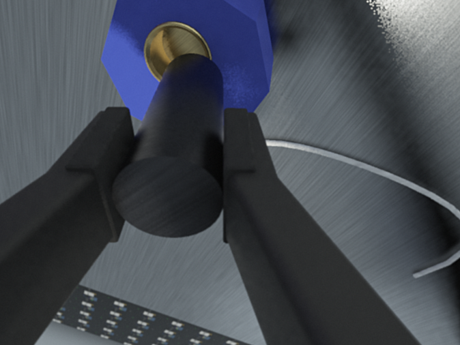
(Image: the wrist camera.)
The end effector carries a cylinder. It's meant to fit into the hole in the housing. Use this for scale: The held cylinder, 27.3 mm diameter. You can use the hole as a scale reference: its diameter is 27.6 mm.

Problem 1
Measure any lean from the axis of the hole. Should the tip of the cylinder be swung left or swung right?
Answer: It should be swung right.
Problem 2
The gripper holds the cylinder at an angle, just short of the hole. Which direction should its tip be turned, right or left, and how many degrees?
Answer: Right, 9.8 degrees
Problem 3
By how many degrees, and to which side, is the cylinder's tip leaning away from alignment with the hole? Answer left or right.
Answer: 9.8 degrees, left
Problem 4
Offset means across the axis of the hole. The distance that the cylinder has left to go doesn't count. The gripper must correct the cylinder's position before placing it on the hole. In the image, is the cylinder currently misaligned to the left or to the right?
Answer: To the right
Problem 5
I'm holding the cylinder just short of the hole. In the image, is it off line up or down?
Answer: down
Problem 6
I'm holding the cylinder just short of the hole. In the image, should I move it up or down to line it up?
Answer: up
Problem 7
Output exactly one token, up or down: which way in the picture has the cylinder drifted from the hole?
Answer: down
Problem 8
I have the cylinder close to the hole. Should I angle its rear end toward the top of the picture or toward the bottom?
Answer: Bottom
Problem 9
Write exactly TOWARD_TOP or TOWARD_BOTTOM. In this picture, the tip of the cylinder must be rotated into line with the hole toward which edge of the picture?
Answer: TOWARD_TOP
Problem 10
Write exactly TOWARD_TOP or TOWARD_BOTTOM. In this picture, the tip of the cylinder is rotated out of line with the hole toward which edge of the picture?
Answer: TOWARD_BOTTOM
